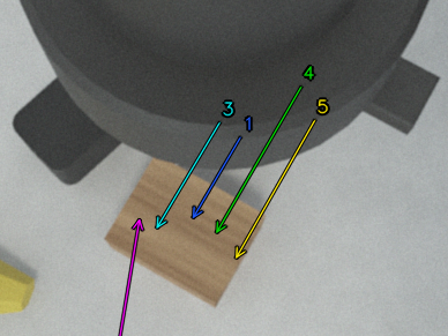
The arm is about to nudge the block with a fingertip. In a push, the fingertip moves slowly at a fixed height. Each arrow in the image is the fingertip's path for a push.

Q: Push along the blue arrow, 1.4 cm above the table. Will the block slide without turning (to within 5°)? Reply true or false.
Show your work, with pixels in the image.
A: The push goes from (240, 137) to (193, 217).
In the image, it goes mostly down.
The center of mass is at (186, 232).
The push's line passes through the center of mass.
Pushing down, through the center of mass, slides it with almost no turn.
Answer: true
